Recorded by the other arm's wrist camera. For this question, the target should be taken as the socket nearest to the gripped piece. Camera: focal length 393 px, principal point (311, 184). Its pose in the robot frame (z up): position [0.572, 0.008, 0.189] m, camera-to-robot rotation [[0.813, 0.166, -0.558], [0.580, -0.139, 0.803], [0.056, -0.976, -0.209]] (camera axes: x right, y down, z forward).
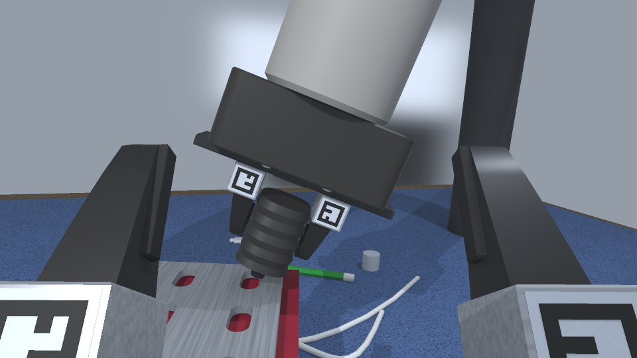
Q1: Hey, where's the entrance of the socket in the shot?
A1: (250, 279)
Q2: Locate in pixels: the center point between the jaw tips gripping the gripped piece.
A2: (268, 245)
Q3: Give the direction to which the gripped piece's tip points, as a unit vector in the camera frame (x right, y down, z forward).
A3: [-0.37, 0.91, 0.20]
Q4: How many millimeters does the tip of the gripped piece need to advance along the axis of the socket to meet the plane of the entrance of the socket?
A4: 6.8 mm
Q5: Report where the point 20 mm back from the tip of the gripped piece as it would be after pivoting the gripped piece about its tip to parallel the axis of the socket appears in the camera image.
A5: (259, 239)
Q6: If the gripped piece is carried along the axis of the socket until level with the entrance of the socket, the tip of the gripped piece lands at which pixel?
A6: (258, 280)
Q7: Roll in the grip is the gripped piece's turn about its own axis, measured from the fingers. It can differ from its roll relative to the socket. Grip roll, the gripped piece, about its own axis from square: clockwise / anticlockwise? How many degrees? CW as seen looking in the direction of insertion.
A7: 0 degrees
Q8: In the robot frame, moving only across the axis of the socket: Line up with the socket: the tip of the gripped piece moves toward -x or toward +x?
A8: -x
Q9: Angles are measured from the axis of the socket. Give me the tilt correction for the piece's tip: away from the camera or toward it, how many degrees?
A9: Toward the camera, 3°
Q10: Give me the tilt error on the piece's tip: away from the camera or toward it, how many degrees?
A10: Away from the camera, 3°
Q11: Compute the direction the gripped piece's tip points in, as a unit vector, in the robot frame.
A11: [-0.26, -0.18, -0.95]
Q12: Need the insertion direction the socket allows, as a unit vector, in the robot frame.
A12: [0.00, 0.00, -1.00]
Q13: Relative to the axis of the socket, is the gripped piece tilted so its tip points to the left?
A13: Yes
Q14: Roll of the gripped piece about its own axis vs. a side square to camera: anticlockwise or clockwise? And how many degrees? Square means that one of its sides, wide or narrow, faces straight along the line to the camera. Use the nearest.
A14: 2 degrees anticlockwise
